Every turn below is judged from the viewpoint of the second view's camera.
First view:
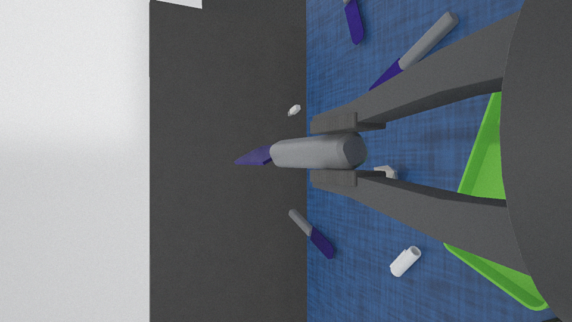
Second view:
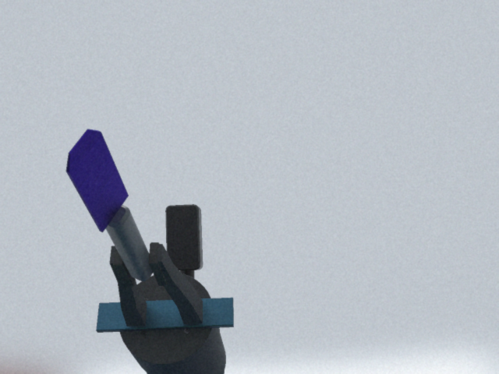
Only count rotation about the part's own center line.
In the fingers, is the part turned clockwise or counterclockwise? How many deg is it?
28° clockwise
